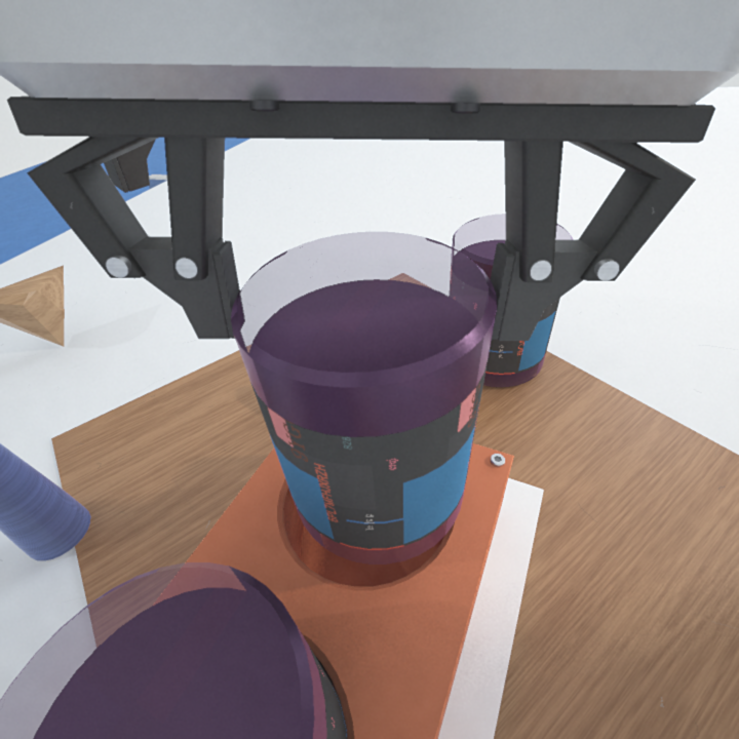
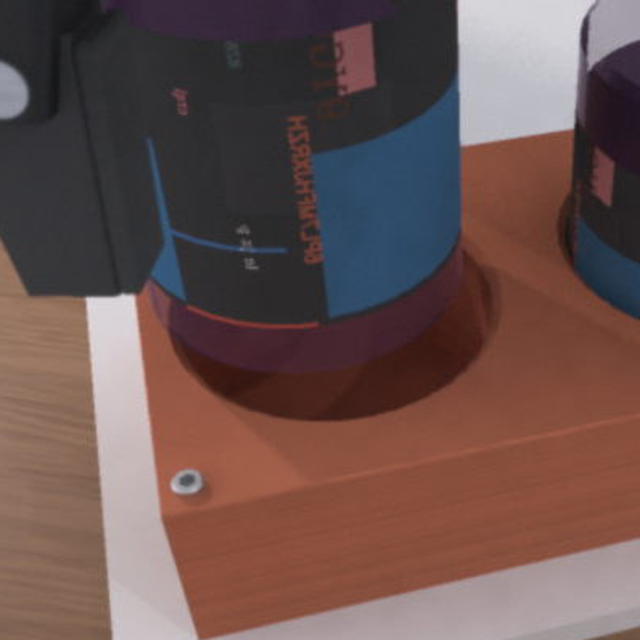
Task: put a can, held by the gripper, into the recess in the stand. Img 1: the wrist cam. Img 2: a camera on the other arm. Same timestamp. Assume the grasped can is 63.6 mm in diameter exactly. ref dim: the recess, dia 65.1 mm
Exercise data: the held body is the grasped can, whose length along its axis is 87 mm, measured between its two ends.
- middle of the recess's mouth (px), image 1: [366, 496]
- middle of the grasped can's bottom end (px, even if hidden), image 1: [378, 481]
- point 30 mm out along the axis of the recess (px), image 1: [358, 448]
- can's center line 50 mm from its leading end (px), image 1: [370, 391]
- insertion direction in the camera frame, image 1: [0.08, 0.74, 0.67]
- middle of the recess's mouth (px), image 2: [336, 300]
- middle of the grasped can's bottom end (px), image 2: [308, 274]
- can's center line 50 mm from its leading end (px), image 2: [280, 54]
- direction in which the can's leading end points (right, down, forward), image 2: [-0.01, 0.72, 0.69]
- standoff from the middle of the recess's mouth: 5.2 mm
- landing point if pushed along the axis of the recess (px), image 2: [311, 294]
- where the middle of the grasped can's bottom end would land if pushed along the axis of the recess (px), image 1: [379, 489]
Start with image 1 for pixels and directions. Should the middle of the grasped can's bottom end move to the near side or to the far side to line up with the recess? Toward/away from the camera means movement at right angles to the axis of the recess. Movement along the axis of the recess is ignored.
near side
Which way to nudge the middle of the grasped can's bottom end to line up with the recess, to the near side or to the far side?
near side
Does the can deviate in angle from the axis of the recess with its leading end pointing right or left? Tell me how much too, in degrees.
left, 1 degree
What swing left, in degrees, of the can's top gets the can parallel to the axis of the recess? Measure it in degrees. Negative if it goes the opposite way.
1
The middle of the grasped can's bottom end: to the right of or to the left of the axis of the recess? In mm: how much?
right, 5.5 mm
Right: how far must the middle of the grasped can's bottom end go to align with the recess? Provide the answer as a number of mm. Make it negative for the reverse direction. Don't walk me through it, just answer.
-5.5
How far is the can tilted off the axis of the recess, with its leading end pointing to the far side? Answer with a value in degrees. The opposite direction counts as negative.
1
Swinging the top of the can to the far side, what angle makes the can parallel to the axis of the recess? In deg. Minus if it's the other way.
1
